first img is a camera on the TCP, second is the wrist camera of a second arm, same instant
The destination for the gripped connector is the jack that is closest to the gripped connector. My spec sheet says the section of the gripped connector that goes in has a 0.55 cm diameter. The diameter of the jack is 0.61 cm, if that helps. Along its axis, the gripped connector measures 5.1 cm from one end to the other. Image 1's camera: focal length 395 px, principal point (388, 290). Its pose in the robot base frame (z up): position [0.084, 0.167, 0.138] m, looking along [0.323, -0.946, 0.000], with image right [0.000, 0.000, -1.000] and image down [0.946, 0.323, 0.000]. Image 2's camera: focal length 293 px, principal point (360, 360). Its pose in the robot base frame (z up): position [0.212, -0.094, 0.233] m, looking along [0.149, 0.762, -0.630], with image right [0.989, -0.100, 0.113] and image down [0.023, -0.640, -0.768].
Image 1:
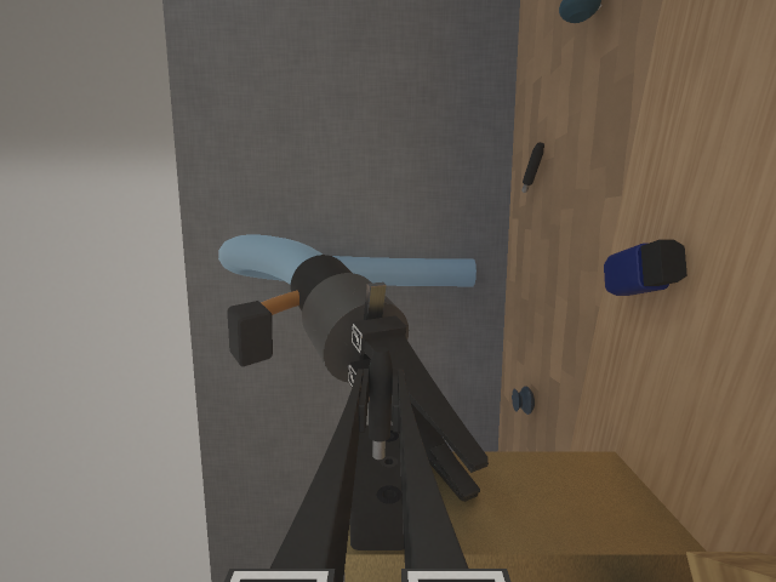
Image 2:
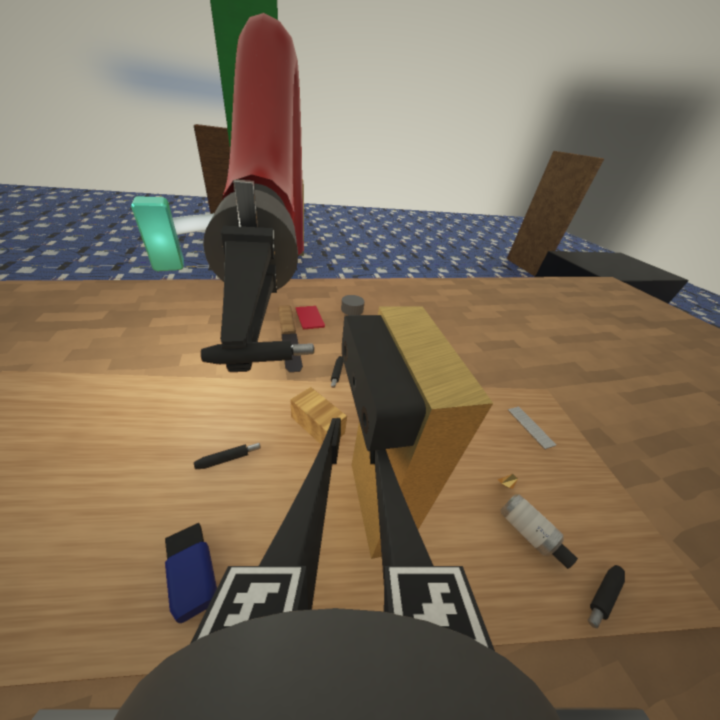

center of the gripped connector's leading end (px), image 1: (378, 457)
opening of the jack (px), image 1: (389, 494)
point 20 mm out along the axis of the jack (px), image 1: (389, 454)
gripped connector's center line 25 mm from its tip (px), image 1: (380, 406)
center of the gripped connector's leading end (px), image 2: (314, 348)
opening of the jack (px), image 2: (345, 351)
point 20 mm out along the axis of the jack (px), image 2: (307, 352)
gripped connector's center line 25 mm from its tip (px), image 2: (261, 351)
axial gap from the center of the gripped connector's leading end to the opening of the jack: 0.0168 m
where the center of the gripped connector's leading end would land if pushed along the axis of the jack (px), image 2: (347, 347)
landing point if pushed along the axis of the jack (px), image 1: (379, 490)
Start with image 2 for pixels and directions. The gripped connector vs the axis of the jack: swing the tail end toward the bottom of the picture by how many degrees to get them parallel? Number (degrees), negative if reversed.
-1
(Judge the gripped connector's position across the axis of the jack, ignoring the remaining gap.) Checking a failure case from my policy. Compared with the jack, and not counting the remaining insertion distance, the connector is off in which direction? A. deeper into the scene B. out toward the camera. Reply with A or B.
B
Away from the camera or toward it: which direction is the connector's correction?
Away from the camera.
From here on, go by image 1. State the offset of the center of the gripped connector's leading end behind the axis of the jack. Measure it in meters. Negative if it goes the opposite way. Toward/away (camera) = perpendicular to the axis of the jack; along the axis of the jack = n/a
0.0028
